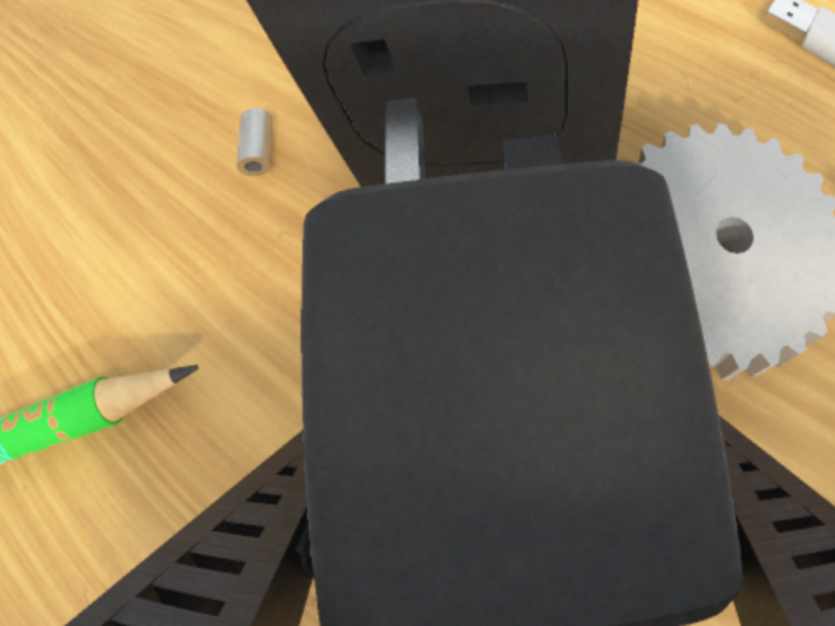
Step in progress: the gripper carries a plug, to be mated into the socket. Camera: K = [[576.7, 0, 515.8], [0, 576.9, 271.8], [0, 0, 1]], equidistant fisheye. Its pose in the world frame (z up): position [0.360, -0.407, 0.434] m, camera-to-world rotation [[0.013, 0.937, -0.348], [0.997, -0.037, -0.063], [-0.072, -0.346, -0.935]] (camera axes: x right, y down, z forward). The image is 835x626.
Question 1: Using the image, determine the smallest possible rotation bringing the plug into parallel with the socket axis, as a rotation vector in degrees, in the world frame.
[0, 0, -6]
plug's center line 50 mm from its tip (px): [518, 496]
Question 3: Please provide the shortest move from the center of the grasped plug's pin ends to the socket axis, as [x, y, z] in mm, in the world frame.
[0.0, -4.6, 1.2]
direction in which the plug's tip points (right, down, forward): [-0.12, -0.93, 0.36]
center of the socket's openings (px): [450, 97]
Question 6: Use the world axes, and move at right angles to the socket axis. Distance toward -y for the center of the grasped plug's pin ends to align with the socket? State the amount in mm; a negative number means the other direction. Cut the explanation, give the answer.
4.6
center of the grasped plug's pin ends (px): [479, 147]
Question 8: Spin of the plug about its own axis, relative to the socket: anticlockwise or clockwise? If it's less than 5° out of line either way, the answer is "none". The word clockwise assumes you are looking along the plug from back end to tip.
none
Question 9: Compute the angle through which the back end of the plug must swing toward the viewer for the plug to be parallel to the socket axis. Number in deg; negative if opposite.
-1.4
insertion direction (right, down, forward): [-0.01, -0.94, 0.35]
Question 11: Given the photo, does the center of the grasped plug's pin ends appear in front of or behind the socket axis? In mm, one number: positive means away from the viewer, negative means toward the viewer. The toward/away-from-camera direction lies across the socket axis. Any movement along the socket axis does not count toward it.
0.4
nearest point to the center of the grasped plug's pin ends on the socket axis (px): [448, 145]
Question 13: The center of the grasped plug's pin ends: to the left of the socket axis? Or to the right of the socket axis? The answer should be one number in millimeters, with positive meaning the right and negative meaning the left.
4.8
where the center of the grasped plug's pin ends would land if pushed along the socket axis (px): [480, 99]
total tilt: 5.9°
